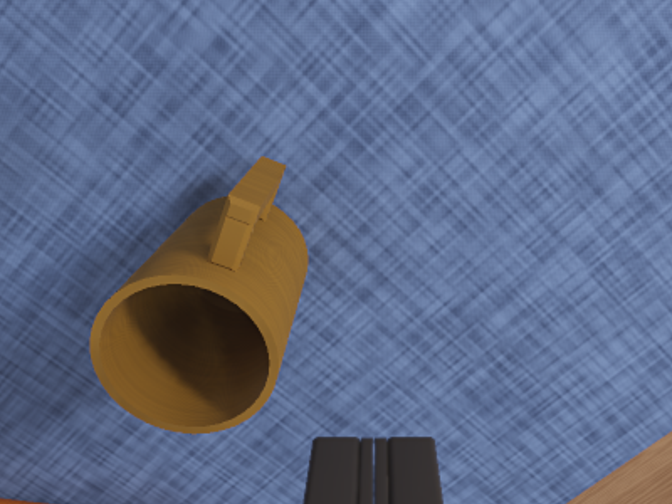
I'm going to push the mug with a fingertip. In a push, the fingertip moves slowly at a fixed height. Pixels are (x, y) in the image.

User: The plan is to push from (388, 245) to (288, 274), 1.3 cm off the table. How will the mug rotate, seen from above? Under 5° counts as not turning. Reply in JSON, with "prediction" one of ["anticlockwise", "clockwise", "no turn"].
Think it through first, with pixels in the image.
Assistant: In the image, it goes mostly left.
The center of mass is at (226, 282). Projected to the push's height, it's at (241, 257).
The push's line passes below the center of mass.
Pushing left, below the center of mass, turns it clockwise.
Answer: {"prediction": "clockwise"}
